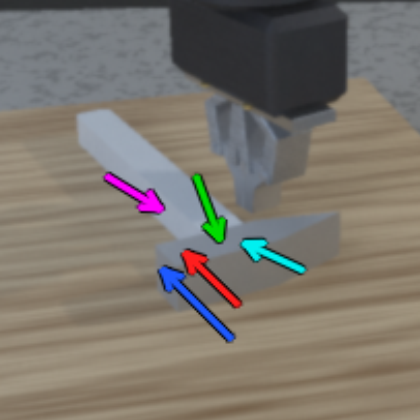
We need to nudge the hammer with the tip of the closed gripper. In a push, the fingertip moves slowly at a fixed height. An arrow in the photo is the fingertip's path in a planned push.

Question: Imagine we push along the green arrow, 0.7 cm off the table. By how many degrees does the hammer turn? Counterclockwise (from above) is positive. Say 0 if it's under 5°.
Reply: 24
